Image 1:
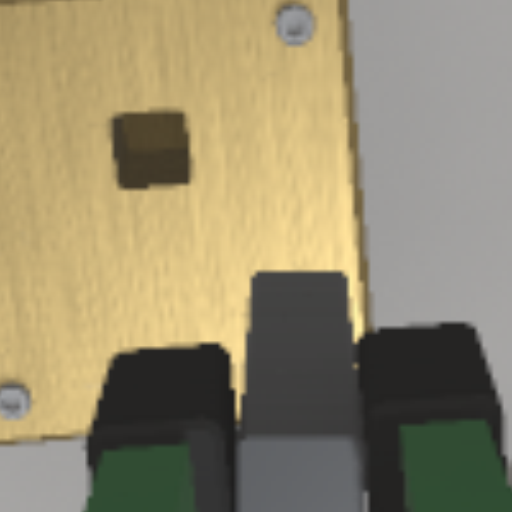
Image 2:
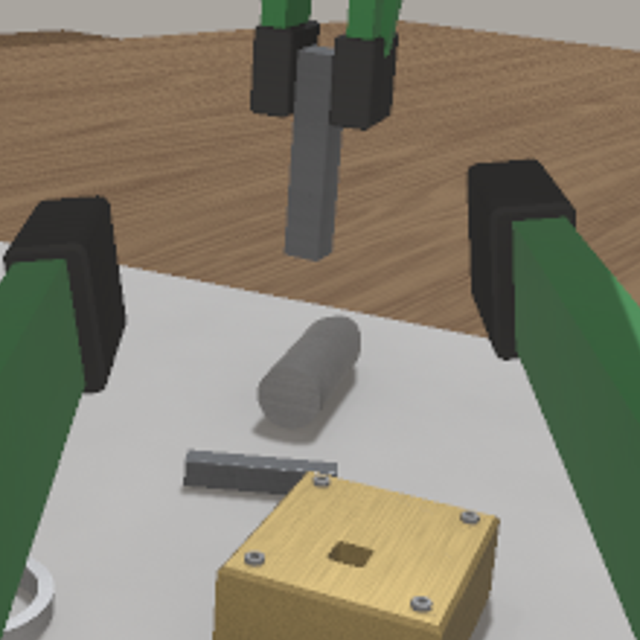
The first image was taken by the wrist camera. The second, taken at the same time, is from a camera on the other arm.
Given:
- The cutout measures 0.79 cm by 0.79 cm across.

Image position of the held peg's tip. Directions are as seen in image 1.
(299, 318)

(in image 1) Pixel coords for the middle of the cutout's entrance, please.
(151, 149)

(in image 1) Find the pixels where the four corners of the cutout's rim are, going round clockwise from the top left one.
(108, 115), (185, 108), (193, 184), (117, 191)

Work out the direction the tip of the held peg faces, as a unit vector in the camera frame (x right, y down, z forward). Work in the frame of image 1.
[0.00, -0.34, 0.94]

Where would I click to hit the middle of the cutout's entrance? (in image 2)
(350, 554)

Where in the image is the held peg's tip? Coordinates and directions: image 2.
(308, 252)

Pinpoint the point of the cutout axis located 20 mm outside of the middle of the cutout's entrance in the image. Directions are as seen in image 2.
(358, 462)

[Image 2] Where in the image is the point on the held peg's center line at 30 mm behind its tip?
(320, 95)

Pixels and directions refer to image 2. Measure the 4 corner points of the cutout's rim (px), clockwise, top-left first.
(338, 540), (375, 550), (363, 568), (324, 558)

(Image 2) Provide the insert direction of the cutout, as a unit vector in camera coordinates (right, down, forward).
[-0.07, 0.96, 0.29]

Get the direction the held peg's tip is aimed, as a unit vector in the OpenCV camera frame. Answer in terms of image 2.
[-0.07, 0.94, 0.33]

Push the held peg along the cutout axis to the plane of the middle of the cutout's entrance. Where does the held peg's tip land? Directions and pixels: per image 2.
(286, 537)

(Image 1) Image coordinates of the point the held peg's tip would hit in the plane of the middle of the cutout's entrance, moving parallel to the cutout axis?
(284, 139)

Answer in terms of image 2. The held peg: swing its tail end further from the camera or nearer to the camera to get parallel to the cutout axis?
Further

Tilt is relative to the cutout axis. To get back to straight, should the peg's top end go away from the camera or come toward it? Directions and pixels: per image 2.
Away

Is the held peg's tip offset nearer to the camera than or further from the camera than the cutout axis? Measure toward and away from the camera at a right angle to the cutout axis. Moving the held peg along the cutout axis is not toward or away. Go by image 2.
Further

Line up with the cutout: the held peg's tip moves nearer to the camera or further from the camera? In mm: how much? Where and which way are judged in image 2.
Nearer, 4 mm

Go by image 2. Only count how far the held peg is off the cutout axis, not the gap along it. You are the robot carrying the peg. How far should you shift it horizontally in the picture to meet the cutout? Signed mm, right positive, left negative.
+13 mm

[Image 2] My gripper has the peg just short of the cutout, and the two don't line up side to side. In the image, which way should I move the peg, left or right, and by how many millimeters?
Right, 13 mm

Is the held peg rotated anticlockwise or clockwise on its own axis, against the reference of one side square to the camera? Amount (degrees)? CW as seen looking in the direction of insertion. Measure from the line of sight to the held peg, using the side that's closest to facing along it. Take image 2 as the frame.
Unclear from this view: somewhere between 37° clockwise and 1° clockwise. I'd look again from closer, or from another side.

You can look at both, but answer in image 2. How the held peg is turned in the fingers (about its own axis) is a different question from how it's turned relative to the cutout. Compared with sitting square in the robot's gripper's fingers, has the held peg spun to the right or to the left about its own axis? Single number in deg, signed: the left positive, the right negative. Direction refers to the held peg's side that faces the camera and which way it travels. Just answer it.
5

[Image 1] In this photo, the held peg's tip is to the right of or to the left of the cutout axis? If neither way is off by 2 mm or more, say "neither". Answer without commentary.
Right

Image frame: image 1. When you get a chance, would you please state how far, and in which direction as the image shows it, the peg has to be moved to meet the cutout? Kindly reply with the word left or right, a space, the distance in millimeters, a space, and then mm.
left 14 mm
